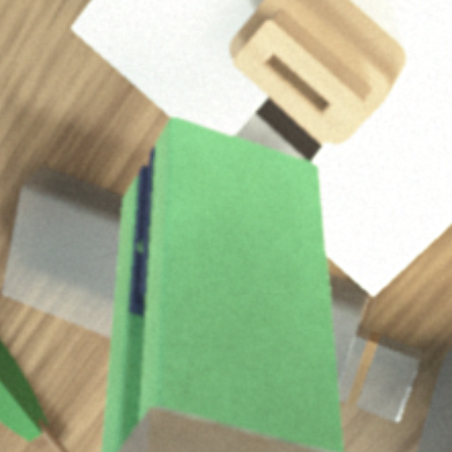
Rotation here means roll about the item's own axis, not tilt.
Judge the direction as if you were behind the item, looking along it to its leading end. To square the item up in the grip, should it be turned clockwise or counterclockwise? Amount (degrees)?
counterclockwise, 8°
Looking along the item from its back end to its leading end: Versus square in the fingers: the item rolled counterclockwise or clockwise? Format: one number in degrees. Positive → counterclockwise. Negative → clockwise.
-8
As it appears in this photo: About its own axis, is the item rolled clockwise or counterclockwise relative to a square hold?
clockwise
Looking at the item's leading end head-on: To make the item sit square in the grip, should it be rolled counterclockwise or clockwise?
clockwise
